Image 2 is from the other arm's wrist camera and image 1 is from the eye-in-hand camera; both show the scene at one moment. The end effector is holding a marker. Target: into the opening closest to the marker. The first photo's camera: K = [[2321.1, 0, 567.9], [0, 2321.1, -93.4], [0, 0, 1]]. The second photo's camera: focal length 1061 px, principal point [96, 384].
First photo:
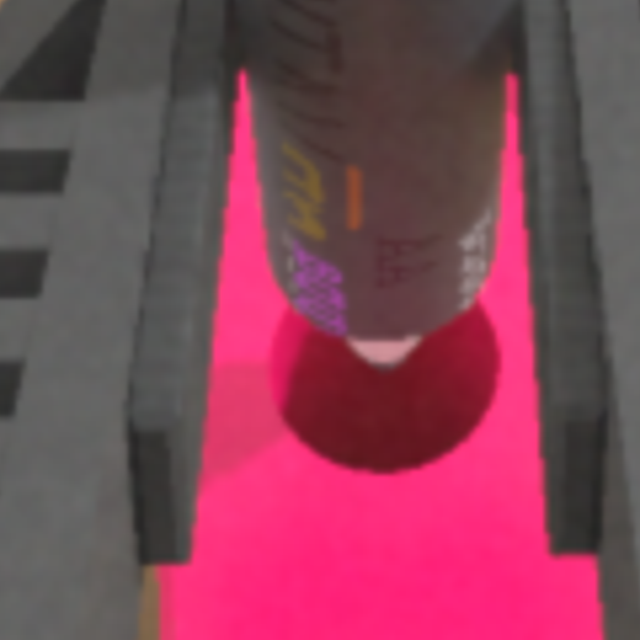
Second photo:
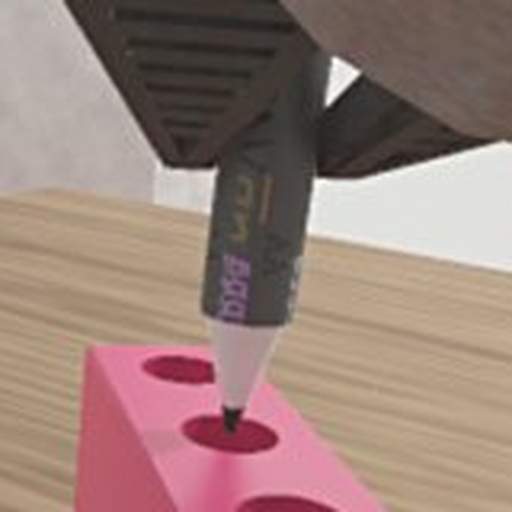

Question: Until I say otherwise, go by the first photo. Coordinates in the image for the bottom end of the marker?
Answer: [384, 361]
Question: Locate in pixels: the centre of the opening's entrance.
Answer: [384, 362]
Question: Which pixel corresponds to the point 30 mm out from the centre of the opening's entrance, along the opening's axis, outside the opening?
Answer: [377, 142]
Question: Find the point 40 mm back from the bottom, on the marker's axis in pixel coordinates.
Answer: [377, 49]
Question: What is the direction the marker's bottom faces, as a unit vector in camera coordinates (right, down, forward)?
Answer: [-0.06, 0.56, 0.83]
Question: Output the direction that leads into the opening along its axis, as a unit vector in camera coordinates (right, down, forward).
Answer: [-0.05, 0.56, 0.83]
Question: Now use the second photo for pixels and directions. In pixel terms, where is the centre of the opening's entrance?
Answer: [229, 433]
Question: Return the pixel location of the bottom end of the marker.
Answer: [229, 432]
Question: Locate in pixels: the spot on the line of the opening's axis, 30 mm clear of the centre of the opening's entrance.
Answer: [255, 238]
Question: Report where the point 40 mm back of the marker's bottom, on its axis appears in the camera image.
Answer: [266, 166]
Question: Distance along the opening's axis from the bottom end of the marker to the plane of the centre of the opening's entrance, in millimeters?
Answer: 0.2 mm
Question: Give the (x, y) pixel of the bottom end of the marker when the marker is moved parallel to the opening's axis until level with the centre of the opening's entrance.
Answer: [229, 433]
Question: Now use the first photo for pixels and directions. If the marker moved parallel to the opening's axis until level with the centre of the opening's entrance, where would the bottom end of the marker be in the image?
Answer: [384, 362]
